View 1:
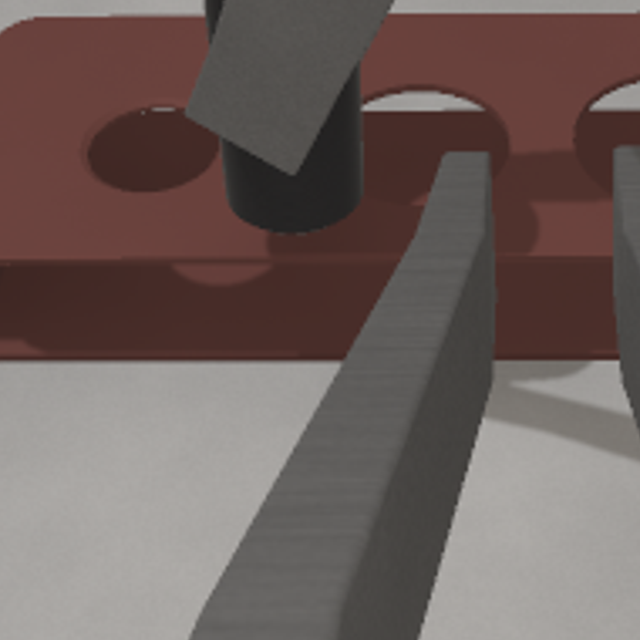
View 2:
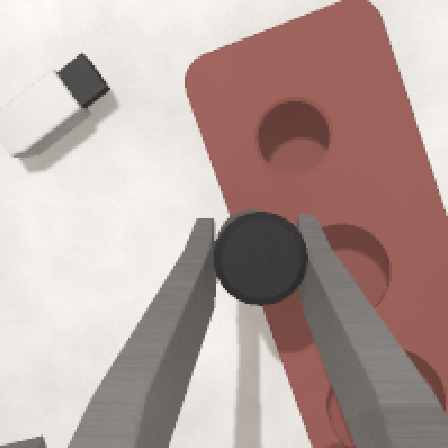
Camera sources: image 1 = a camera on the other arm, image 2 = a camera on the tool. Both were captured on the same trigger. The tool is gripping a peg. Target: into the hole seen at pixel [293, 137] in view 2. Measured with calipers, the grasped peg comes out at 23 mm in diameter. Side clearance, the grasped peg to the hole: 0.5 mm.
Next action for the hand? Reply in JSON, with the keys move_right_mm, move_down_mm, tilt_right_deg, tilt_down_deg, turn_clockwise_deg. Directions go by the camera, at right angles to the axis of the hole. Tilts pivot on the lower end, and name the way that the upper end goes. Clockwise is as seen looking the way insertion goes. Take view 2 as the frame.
{"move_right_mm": 14.0, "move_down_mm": -35.5, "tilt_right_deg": -3, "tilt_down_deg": 0, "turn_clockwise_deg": 0}
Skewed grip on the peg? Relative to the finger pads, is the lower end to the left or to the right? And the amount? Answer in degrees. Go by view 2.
3° left
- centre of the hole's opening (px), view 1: (153, 143)
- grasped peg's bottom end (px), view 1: (295, 196)
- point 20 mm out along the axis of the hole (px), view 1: (136, 56)
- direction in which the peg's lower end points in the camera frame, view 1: [0.00, 0.73, 0.68]
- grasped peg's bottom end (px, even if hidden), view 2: (251, 244)
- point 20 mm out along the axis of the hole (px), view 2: (298, 130)
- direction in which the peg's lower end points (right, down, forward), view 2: [0.02, -0.10, 0.99]
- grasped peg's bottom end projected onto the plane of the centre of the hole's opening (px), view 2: (251, 242)
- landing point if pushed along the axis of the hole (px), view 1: (300, 239)
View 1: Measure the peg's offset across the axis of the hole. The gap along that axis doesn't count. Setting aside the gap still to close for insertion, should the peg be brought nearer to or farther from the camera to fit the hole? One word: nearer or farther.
farther
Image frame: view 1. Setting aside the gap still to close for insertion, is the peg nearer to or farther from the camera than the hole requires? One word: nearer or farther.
nearer
